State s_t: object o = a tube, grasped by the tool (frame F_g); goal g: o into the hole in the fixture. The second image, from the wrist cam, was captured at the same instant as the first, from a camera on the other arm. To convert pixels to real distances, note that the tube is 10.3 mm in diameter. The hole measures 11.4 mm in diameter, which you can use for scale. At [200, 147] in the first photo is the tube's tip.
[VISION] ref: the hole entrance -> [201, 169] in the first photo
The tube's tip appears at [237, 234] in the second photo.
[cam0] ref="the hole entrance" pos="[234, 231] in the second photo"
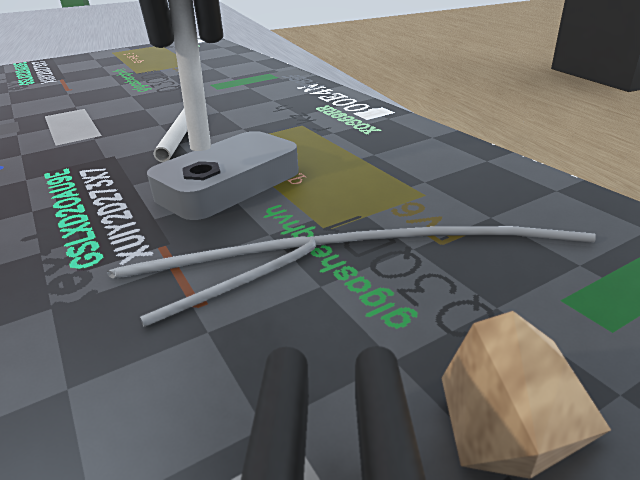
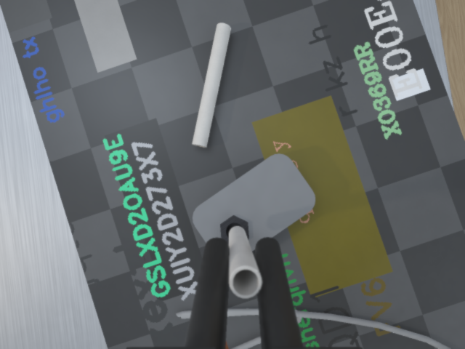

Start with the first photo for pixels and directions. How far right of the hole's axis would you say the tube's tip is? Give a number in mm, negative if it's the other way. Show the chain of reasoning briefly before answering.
Tip at [200, 147], hole at [201, 169]
Gap along the axis ≈ 11.6 mm
Pushed straight in, it lands at [204, 168]
Its miss has a component of 3.7 px right
Scale that way ≈ 1.99 px/mm
Offset = 3.7 / 1.99 = 1.9 mm
Answer: +1.9
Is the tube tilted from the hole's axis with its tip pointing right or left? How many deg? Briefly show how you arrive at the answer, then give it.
Tip at [200, 147]
50 mm back along its center line: [186, 40]
If it were straight, that would be at [180, 41]
The difference has a component of 5.2 px right
At about 2.3 px/mm, that's 5.2 / 2.3 = 2.3 mm
Its tail end leans asin(2.3 / 50) = 3° that way, so its tip points left
Answer: 3° left
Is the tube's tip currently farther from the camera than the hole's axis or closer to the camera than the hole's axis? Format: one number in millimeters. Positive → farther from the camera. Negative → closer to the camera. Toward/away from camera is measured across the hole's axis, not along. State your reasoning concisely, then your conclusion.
Tip at [200, 147], hole at [201, 169]
Gap along the axis ≈ 11.6 mm
Pushed straight in, it lands at [204, 168]
Its miss has a component of 0.0 px farther from the camera
Scale that way ≈ 0.78 px/mm
Offset = 0.0 / 0.78 = 0.0 mm
Answer: 0.0
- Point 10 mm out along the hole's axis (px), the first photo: [197, 150]
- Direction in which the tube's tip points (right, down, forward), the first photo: [0.00, 0.85, 0.53]
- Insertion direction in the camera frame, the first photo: [0.05, 0.84, 0.54]
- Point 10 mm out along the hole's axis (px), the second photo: [234, 234]
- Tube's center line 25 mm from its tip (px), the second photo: [238, 242]
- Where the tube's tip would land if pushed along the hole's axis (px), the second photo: [237, 231]
